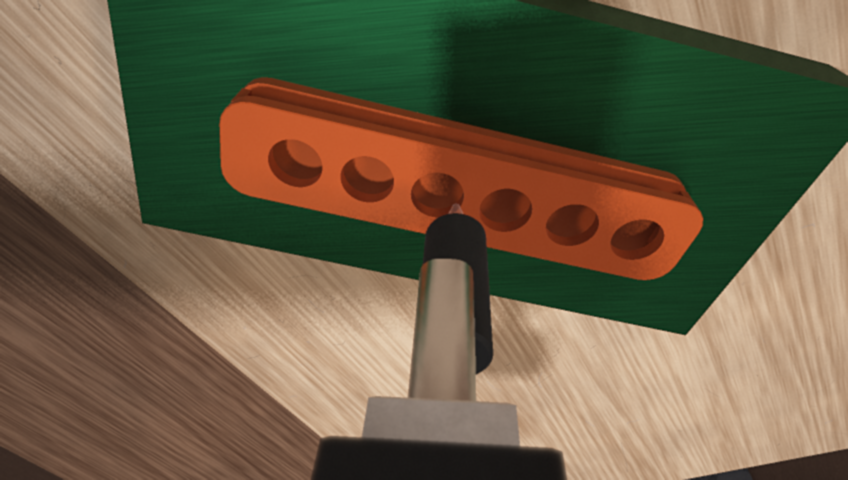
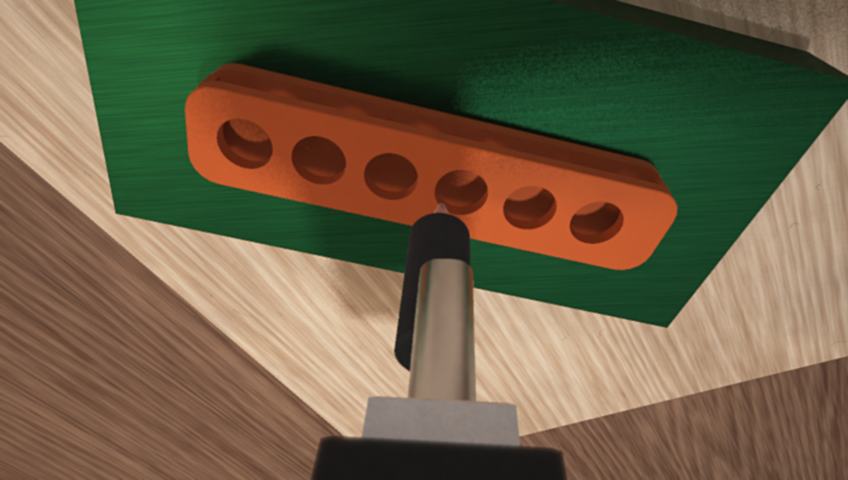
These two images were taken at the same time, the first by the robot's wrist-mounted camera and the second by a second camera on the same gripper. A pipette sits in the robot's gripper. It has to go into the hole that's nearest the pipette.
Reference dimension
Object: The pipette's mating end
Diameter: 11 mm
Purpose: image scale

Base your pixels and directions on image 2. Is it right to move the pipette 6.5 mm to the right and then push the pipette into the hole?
Yes. It's already straight, so go ahead.
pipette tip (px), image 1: (456, 206)
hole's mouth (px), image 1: (437, 195)
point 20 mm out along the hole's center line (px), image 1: (434, 230)
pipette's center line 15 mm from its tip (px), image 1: (455, 233)
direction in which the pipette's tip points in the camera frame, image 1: [0.06, -0.61, 0.79]
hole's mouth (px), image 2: (461, 193)
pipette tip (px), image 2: (441, 205)
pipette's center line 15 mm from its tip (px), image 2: (439, 233)
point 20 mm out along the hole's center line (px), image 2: (461, 227)
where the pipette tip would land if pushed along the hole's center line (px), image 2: (442, 194)
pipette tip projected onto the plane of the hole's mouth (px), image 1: (456, 194)
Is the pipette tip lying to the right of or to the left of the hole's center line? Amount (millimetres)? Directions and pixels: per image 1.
6.5 mm right
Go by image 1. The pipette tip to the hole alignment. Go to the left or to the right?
left
